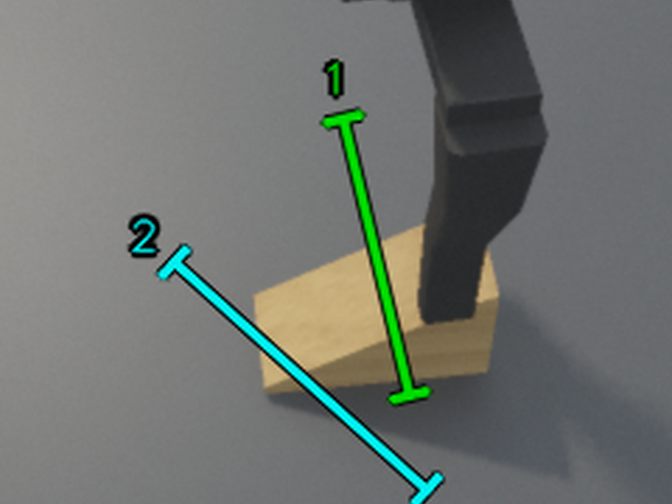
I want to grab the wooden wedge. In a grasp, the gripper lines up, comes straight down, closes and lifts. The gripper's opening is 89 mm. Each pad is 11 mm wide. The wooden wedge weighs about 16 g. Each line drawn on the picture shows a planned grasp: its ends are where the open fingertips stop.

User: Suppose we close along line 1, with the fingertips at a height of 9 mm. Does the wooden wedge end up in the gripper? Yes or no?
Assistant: Yes
